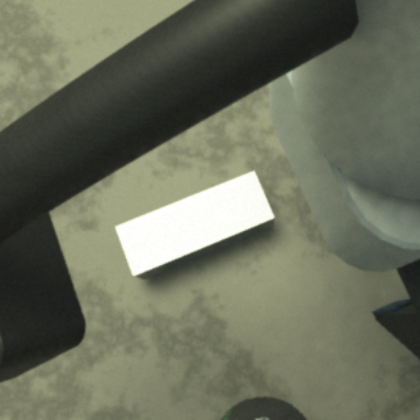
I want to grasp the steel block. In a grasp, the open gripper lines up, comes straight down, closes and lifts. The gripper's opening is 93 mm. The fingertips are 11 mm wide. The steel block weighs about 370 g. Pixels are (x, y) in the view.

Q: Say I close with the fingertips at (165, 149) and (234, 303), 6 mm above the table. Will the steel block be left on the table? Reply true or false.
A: false
